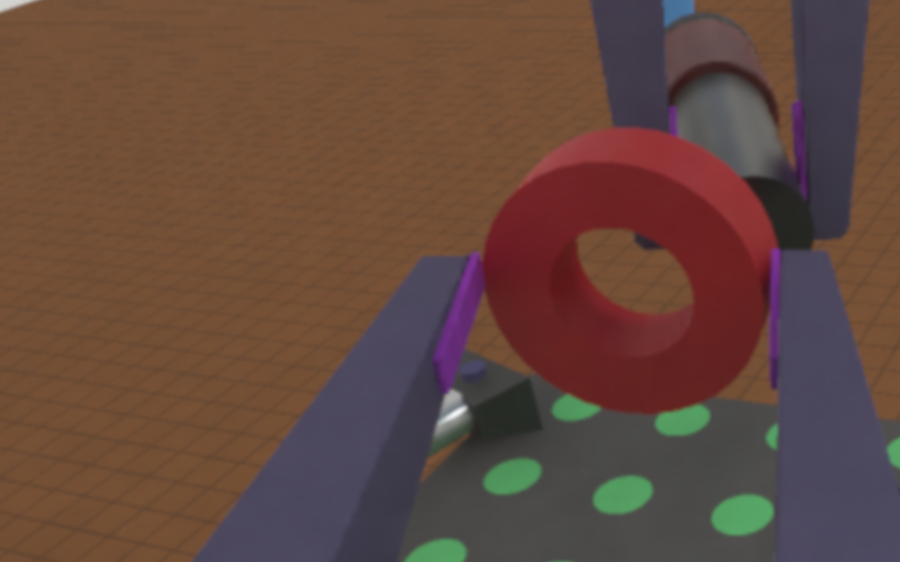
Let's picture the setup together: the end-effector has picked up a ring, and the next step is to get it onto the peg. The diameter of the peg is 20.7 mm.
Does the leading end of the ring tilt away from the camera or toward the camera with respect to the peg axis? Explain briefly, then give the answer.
Leading end at [644, 253]
10 mm back along its center line: [625, 285]
If it were straight, that would be at [647, 281]
The difference has a component of 2.1 px away from the camera
At about 6.19 px/mm, that's 2.1 / 6.19 = 0.3 mm
Its tail end leans asin(0.3 / 10) = 2° that way, so its leading end points toward the camera
Answer: toward
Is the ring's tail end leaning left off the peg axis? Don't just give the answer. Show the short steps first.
Leading end at [644, 253]
10 mm back along its center line: [625, 285]
If it were straight, that would be at [647, 281]
The difference has a component of 22.0 px left
At about 6.9 px/mm, that's 22.0 / 6.9 = 3.2 mm
Its tail end leans asin(3.2 / 10) = 19° that way, so its leading end points right
Answer: yes
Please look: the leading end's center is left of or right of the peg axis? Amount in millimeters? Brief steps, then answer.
Leading end at [644, 253], peg at [751, 236]
Gap along the axis ≈ 7.5 mm
Pushed straight on, it lands at [643, 234]
Its miss has a component of 105.9 px left
Scale that way ≈ 6.28 px/mm
Offset = 105.9 / 6.28 = 16.9 mm
Answer: left, 16.9 mm
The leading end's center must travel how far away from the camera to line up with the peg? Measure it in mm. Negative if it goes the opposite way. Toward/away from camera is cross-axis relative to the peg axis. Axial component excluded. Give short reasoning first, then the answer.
Leading end at [644, 253], peg at [751, 236]
Gap along the axis ≈ 7.5 mm
Pushed straight on, it lands at [643, 234]
Its miss has a component of 20.9 px toward the camera
Scale that way ≈ 5.74 px/mm
Offset = 20.9 / 5.74 = 3.6 mm
Answer: 3.6
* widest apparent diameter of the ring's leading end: 275 px
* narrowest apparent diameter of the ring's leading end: 229 px
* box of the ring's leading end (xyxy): [513, 127, 778, 368]
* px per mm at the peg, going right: 6.2
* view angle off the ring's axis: 33°
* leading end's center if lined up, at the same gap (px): [756, 254]
